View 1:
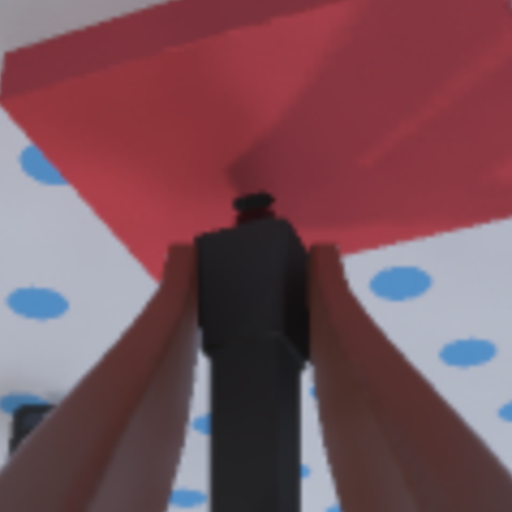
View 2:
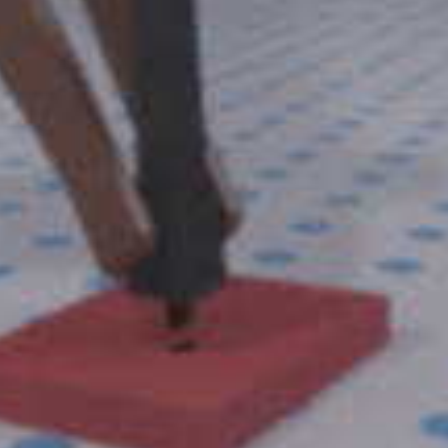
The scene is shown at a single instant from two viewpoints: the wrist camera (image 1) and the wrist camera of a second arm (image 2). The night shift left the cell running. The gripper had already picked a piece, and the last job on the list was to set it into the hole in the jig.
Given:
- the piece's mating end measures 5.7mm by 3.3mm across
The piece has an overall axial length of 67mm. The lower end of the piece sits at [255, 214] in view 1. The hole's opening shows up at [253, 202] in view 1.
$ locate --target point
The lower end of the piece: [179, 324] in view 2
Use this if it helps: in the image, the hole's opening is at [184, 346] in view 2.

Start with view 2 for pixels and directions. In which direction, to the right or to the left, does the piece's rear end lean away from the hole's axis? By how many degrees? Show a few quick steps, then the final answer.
Tip at [179, 324]
50 mm back along its center line: [164, 19]
If it were straight, that would be at [164, 19]
The difference has a component of 0.0 px to the right
At about 6.22 px/mm, that's 0.0 / 6.22 = 0.0 mm
Its rear end leans asin(0.0 / 50) = 0° that way
Final answer: 0°

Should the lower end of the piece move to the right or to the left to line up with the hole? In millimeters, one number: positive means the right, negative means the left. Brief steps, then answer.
Tip at [179, 324], hole at [184, 346]
Gap along the axis ≈ 3.2 mm
Pushed straight in, it lands at [180, 344]
Its miss has a component of 3.8 px to the left
Scale that way ≈ 6.16 px/mm
Offset = 3.8 / 6.16 = 0.6 mm
Final answer: +0.6

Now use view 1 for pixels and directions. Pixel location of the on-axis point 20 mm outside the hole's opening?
[253, 326]

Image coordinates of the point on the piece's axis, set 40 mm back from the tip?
[255, 493]

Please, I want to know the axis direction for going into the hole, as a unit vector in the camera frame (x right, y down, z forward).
[0.00, -0.81, 0.59]

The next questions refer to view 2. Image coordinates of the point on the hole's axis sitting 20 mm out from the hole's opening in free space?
[178, 224]

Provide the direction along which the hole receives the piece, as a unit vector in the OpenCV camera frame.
[0.05, 1.00, 0.05]

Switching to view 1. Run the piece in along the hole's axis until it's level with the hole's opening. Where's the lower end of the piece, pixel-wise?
[254, 196]
